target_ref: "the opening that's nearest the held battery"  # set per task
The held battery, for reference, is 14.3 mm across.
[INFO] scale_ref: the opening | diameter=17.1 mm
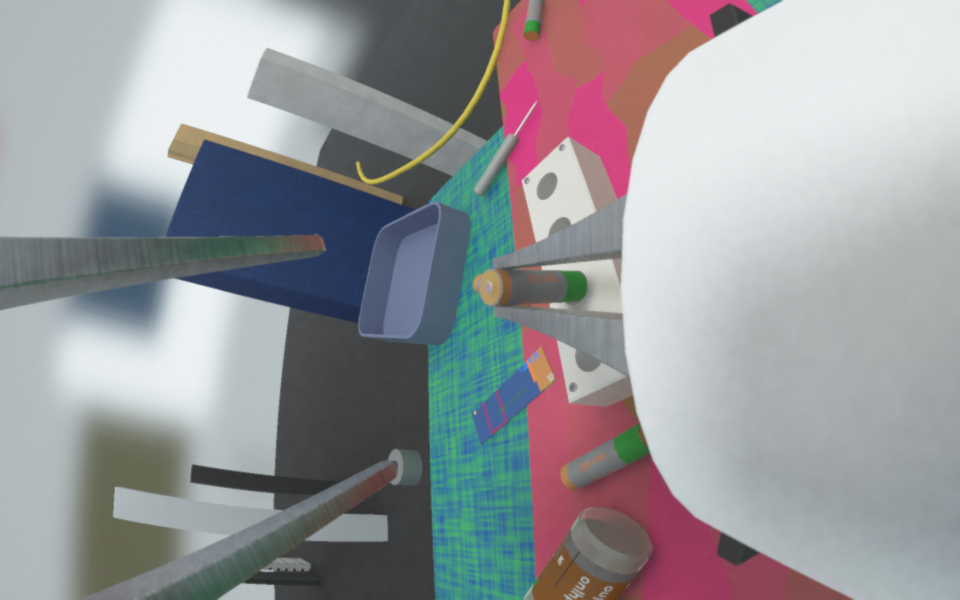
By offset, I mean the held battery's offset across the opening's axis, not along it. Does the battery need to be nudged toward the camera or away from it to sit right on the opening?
Away from it
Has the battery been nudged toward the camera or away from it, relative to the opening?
Toward it
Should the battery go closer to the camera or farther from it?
Farther
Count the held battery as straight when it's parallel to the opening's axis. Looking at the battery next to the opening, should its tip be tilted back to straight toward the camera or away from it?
Its tip should be tilted back toward the camera.
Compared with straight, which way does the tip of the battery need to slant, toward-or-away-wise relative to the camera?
Toward the camera
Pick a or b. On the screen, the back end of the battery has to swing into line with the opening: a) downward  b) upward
b
